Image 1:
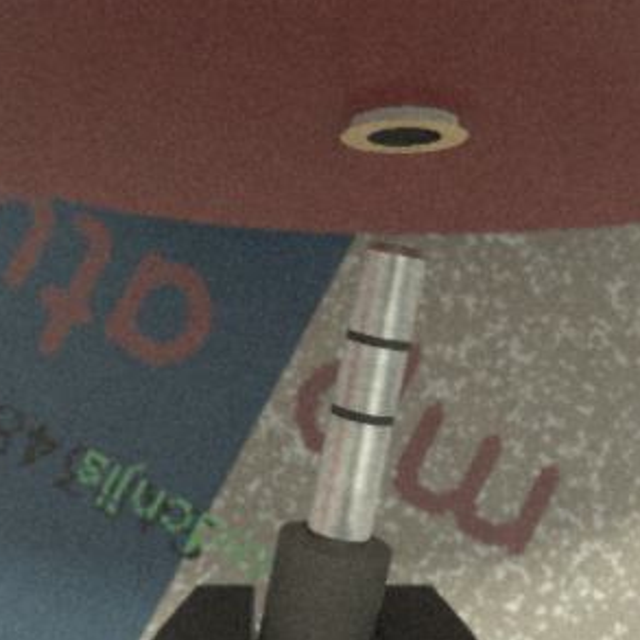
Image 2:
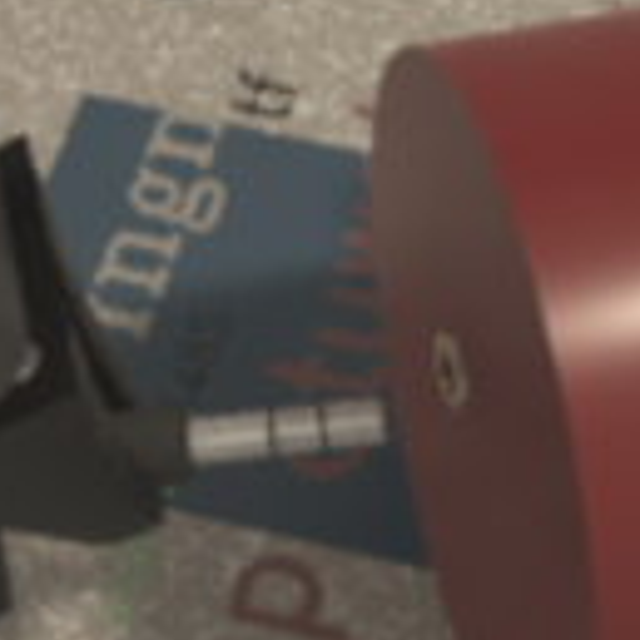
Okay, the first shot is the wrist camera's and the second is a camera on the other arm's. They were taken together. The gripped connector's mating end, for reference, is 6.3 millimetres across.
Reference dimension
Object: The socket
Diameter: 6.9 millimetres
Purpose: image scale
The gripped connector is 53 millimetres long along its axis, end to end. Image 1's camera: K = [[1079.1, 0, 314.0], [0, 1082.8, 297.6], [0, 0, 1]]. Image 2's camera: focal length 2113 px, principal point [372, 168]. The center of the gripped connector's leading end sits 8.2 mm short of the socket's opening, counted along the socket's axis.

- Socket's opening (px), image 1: [404, 136]
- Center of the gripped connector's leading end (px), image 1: [397, 244]
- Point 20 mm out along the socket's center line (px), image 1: [406, 358]
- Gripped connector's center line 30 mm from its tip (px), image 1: [336, 539]
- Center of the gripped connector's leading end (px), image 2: [388, 419]
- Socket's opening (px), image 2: [447, 371]
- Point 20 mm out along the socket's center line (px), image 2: [311, 398]
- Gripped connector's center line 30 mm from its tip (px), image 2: [186, 443]
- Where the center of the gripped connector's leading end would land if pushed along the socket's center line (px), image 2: [443, 408]
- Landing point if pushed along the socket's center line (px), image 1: [396, 162]

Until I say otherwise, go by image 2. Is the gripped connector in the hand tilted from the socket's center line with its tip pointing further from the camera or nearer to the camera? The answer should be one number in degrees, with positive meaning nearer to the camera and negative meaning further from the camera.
14.8

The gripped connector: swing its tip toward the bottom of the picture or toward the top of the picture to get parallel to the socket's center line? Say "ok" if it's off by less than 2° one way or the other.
Up

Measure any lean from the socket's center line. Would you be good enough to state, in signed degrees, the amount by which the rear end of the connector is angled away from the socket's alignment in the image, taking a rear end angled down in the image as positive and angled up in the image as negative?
-4.5°

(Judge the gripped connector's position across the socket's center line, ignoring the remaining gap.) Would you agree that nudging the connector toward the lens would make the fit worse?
No

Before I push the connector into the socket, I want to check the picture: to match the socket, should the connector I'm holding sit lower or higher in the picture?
higher
